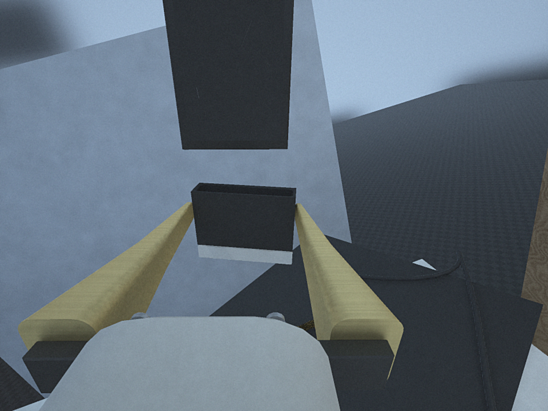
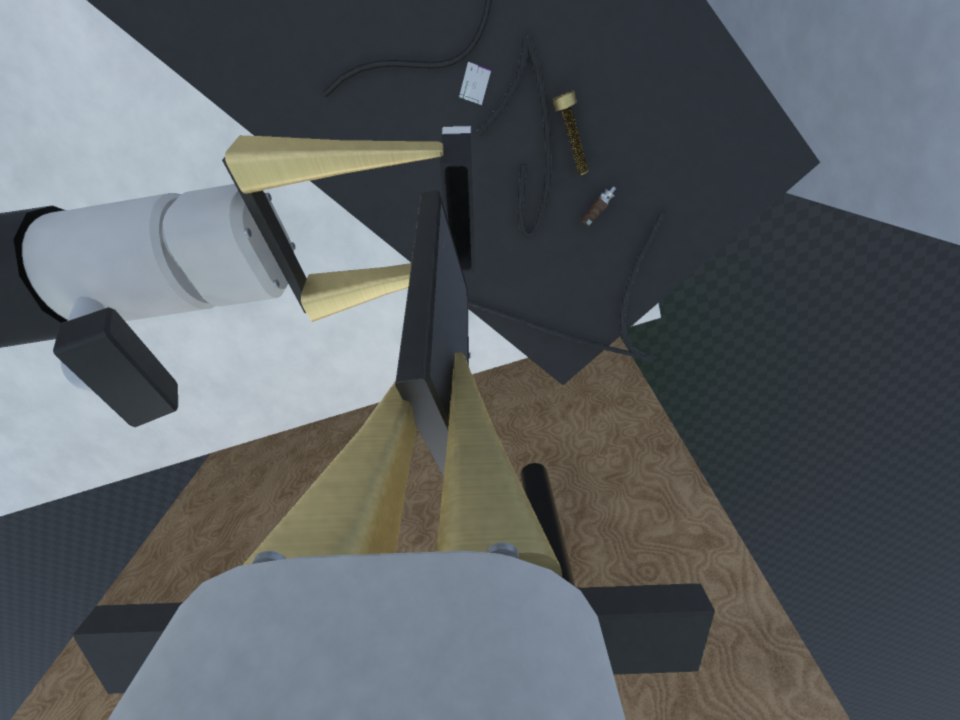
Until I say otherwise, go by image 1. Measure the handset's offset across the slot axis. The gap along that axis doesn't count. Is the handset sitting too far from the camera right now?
No
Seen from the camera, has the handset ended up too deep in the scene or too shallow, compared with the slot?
Too shallow
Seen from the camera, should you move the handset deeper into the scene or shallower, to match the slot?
Deeper
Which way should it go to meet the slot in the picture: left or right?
Right
